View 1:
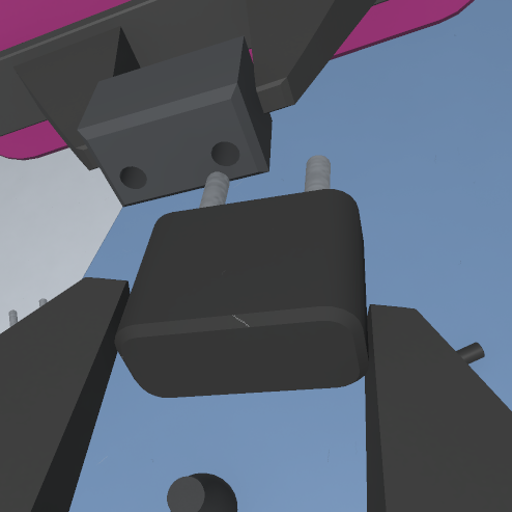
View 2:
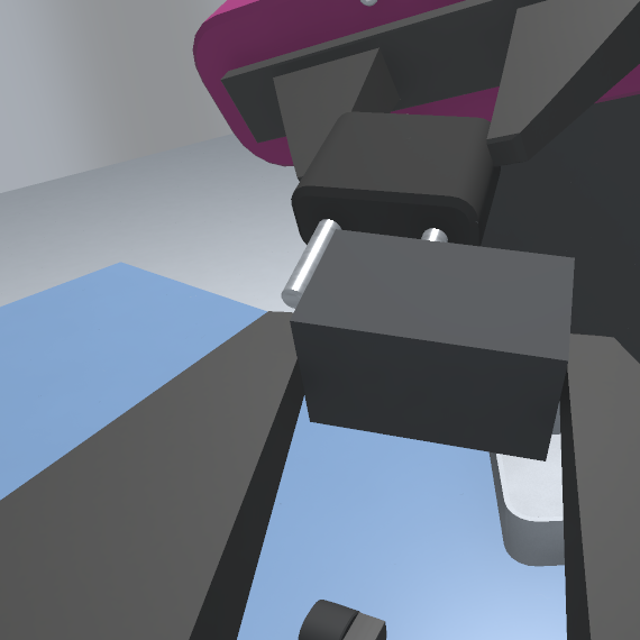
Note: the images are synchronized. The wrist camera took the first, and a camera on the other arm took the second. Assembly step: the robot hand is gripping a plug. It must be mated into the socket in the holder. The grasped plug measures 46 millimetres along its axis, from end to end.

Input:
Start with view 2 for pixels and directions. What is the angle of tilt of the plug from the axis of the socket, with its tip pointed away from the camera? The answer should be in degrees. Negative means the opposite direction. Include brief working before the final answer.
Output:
Tip at (349, 307)
30 mm back along its center line: (399, 193)
If it were straight, that would be at (394, 200)
The difference has a component of 9.3 px closer to the camera
At about 4.44 px/mm, that's 9.3 / 4.44 = 2.1 mm
Its tail end leans asin(2.1 / 30) = 4° that way, so its tip points farther from the camera
=> 4
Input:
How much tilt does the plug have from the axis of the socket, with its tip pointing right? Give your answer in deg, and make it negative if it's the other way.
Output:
-1
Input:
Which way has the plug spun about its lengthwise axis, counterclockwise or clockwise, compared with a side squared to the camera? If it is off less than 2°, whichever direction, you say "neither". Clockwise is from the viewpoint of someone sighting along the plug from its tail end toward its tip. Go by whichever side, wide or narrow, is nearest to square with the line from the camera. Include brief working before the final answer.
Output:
Across its tip, its midline runs from (280, 299) to (422, 316)
Square to the camera, that would run from (279, 278) to (418, 337)
So it's rolled about 25° clockwise
=> Clockwise
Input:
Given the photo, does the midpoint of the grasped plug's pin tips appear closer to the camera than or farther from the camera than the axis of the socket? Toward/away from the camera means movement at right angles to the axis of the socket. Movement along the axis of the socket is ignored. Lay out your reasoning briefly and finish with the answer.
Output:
View 2: tip at (349, 307), socket at (451, 301)
View 1: tip at (267, 172), socket at (178, 166)
Let g be the gap along the axis, d the offset away from view 2's camera, and s the offset to the right in view 2
s ≈ -14.1 mm
In view 2 it looks -4.8 mm out along the axis: 0.68 g - 0.73 d - 0.08 s = -4.8
In view 1 it looks -2.9 mm out along the axis: 0.59 g + 0.53 d + 0.61 s = -2.9
Solving: g = 1.3 mm, d = 9.3 mm
=> Farther
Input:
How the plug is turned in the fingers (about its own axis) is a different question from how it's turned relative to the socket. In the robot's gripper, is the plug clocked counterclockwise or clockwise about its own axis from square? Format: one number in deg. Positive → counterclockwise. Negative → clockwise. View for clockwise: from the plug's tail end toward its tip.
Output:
16
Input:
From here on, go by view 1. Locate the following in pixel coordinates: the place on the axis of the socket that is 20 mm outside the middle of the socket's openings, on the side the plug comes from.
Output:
(162, 237)
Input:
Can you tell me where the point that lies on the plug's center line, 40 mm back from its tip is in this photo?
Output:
(242, 331)
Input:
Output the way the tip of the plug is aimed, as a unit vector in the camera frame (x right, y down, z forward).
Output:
[0.13, -0.70, 0.70]
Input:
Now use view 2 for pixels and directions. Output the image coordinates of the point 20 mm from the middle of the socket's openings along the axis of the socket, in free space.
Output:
(471, 222)
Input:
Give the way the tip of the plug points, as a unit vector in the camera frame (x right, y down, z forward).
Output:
[-0.24, 0.72, -0.65]
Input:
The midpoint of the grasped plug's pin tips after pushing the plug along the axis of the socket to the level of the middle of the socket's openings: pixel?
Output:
(347, 313)
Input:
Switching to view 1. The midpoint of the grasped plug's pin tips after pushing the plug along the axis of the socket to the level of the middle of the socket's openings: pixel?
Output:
(267, 168)
